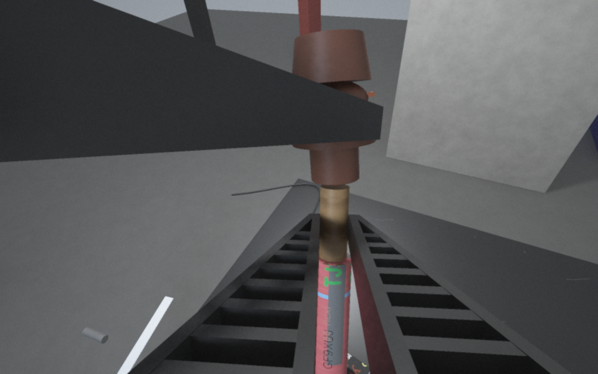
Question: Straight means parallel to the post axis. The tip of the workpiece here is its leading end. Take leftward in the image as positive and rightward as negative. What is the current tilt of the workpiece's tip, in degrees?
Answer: -4°
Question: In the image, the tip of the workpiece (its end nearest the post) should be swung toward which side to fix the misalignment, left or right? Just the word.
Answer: left
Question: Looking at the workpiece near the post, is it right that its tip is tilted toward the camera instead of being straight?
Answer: No
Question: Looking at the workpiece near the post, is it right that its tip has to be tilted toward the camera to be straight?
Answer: Yes
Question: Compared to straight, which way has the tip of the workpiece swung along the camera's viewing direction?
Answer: Away from the camera
